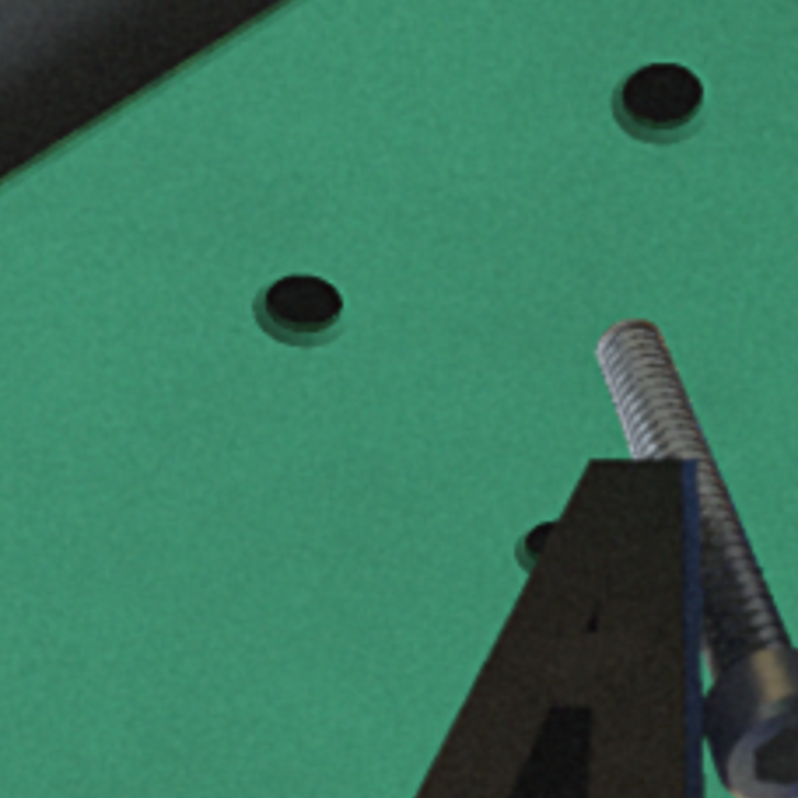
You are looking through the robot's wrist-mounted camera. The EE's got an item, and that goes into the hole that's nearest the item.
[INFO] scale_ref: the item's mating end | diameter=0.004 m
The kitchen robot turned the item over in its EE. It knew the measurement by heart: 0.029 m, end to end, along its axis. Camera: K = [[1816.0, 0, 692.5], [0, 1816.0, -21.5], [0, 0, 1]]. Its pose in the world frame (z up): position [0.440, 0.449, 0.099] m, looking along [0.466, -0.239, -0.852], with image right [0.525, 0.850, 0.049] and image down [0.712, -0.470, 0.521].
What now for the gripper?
Swing the item's rear end 12 degrees left and 6 degrees away from the camera, pivoting on its leading end. Move the item 2.7 mm right and 2.1 mm toward the camera. Then guide it straight in.
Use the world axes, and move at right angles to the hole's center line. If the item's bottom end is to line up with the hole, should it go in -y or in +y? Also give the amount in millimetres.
3.4 mm +y
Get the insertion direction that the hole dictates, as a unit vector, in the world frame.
[0.00, 0.00, -1.00]
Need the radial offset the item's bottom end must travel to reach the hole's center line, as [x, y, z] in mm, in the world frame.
[-0.5, 3.4, 0.0]
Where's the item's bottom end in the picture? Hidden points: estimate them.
[629, 344]
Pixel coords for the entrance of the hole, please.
[663, 102]
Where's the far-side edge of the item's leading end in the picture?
[631, 372]
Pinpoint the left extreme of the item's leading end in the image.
[595, 351]
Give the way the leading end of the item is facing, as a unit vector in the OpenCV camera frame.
[-0.26, -0.42, 0.87]
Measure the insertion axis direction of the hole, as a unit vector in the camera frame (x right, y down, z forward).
[-0.05, -0.52, 0.85]
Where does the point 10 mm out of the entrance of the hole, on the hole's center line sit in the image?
[669, 198]
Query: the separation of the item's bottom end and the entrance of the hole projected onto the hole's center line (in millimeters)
20.3
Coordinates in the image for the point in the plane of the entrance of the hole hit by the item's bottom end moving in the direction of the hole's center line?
[623, 131]
